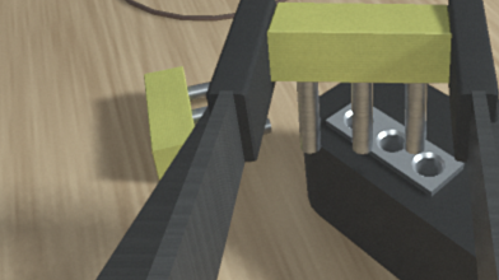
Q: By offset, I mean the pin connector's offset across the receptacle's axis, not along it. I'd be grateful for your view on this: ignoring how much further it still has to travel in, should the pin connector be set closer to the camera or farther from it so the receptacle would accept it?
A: farther
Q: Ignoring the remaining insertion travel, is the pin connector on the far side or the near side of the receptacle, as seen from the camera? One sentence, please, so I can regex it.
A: It is on the near side.
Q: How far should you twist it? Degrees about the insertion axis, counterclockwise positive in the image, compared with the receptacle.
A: -42
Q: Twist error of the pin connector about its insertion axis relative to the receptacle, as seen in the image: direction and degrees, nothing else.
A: counterclockwise 42°
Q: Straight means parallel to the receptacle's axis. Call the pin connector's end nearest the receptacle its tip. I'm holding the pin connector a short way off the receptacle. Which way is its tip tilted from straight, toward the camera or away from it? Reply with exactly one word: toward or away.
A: toward
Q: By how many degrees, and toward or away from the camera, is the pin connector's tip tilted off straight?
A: 6 degrees, toward the camera.
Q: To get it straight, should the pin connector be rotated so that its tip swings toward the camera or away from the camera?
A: Away from the camera
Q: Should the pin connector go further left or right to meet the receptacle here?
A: right
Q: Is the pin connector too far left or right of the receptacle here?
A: left
